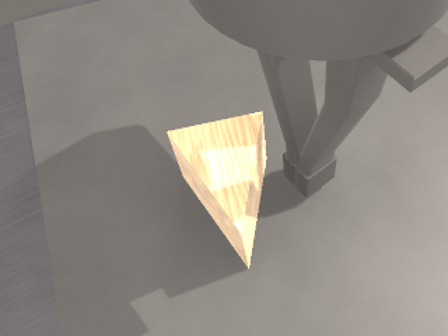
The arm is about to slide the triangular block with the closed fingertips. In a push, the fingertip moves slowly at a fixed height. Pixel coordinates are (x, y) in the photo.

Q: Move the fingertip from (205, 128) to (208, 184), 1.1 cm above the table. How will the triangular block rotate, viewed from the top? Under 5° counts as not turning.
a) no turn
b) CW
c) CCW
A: c
